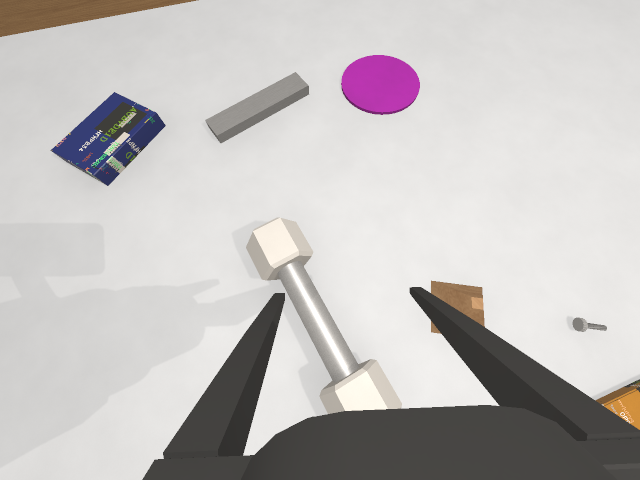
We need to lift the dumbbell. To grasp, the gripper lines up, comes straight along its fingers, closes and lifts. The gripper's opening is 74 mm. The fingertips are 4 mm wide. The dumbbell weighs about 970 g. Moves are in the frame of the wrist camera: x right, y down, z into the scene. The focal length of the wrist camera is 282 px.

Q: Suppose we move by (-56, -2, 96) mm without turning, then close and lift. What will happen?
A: It swings in the fingers, since they grip too far from its center of mass.
